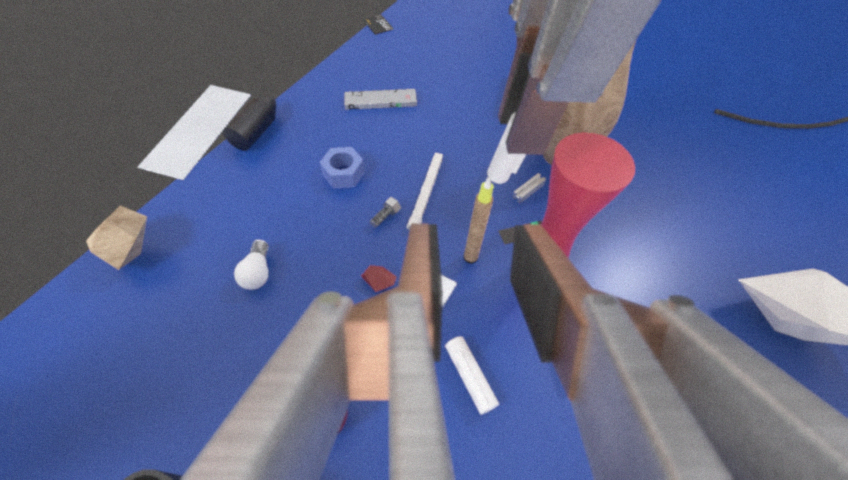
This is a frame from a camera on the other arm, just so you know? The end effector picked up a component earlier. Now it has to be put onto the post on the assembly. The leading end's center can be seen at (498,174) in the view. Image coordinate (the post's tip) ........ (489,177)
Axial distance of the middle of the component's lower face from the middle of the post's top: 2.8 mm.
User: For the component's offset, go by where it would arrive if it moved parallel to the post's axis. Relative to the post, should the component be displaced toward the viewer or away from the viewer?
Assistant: Toward the viewer
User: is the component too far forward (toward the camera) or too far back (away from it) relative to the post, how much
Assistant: too far back, 2.0 mm
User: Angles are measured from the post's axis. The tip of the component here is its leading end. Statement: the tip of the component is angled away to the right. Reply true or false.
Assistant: false
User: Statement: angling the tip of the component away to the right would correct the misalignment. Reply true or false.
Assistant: true
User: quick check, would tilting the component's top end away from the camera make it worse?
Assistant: no
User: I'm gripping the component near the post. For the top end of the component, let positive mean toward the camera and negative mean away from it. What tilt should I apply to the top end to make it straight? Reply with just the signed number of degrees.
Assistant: -8
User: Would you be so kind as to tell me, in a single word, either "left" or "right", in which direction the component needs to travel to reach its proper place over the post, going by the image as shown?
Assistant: left
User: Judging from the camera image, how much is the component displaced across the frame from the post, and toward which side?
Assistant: 4.6 mm toward the right
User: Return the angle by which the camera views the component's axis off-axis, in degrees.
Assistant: 36 degrees
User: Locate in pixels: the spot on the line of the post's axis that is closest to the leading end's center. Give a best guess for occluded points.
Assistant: (490,174)
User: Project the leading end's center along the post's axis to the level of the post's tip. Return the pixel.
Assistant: (497,177)
